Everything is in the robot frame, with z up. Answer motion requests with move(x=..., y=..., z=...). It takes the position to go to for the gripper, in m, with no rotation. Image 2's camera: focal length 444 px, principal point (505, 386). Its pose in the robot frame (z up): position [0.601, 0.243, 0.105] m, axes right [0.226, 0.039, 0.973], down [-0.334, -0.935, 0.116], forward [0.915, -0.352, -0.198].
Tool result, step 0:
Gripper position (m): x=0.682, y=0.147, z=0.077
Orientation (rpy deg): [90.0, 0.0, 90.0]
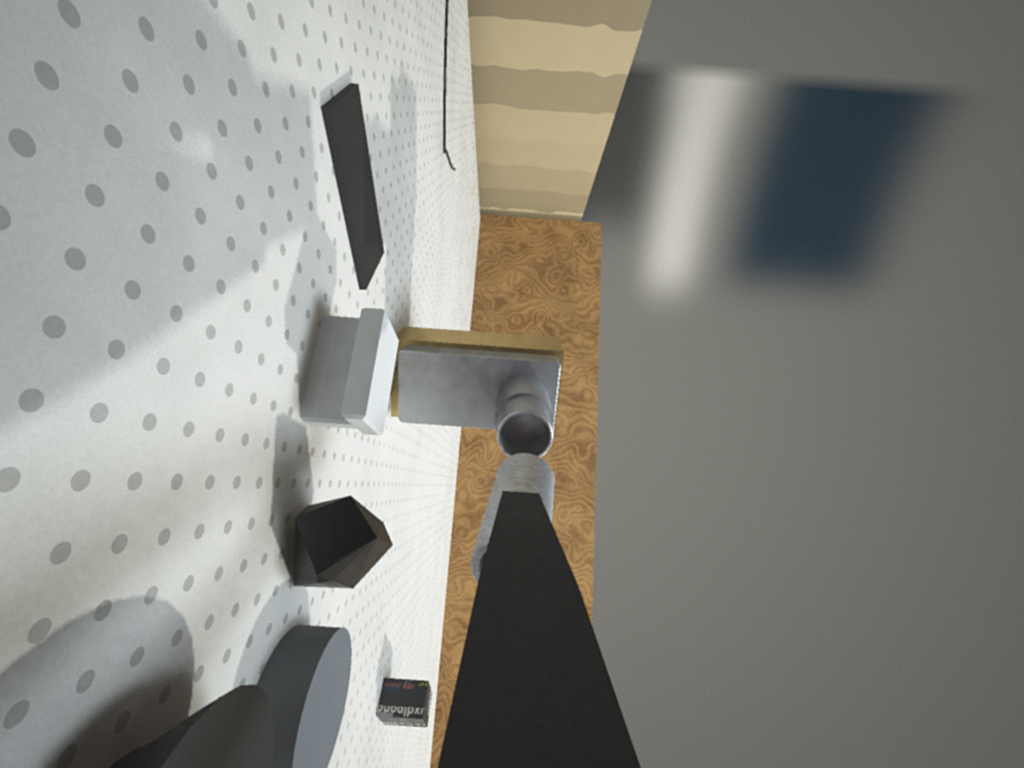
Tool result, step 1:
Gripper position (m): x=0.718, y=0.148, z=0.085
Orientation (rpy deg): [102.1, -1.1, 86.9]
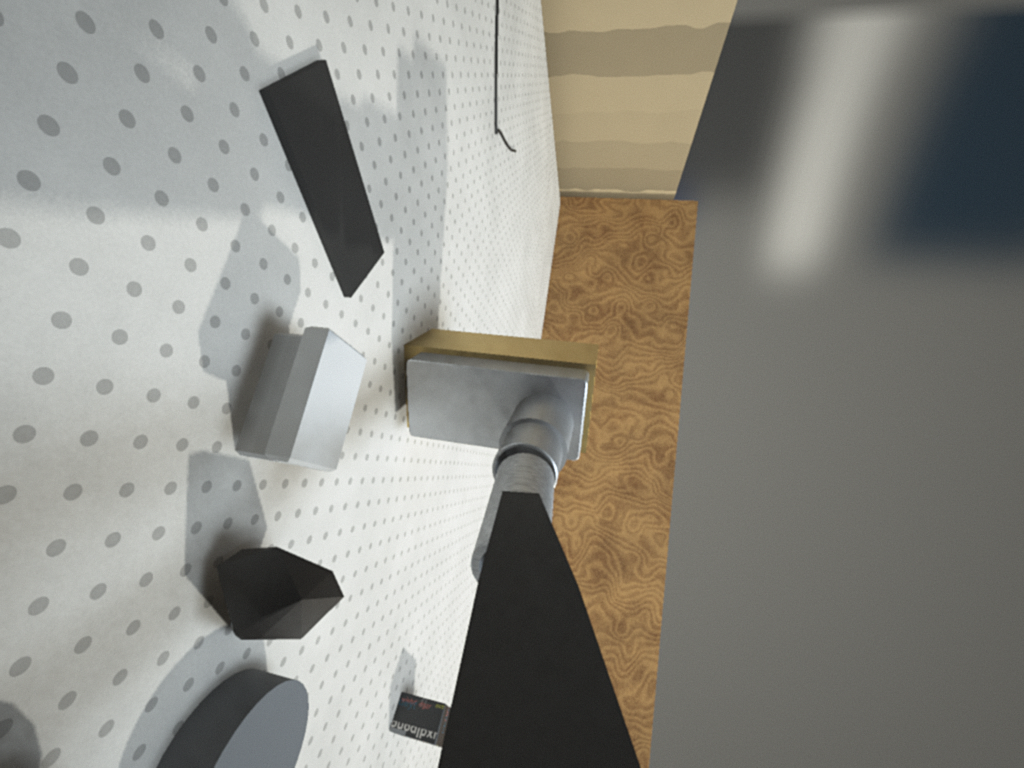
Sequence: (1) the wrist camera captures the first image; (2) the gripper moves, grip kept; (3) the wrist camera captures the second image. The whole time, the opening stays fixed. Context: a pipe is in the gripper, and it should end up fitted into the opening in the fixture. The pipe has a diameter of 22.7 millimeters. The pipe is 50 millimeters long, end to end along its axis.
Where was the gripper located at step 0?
x=0.682, y=0.147, z=0.077

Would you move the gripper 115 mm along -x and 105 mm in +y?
move(x=0.603, y=0.253, z=0.085)

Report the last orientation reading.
[102.1, -1.1, 86.9]
